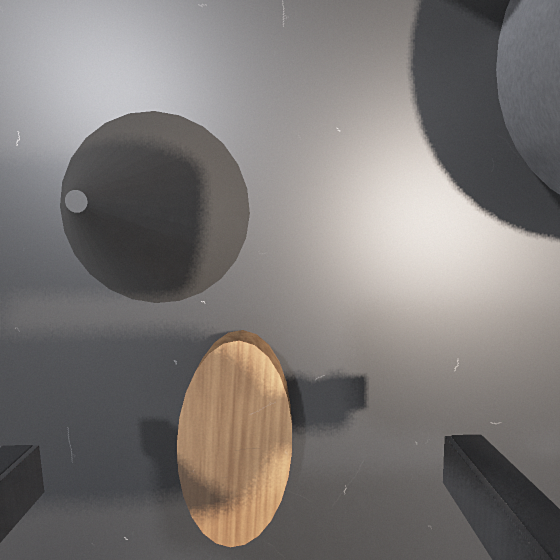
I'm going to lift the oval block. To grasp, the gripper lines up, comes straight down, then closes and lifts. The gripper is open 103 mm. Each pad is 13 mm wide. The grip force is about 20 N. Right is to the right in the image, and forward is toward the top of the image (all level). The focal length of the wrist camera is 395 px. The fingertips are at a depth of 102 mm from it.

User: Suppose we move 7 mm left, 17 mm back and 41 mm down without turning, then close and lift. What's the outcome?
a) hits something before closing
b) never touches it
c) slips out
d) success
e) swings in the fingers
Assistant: d

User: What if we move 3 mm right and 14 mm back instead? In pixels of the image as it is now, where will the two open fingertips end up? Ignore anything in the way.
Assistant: [59, 517] and [452, 507]
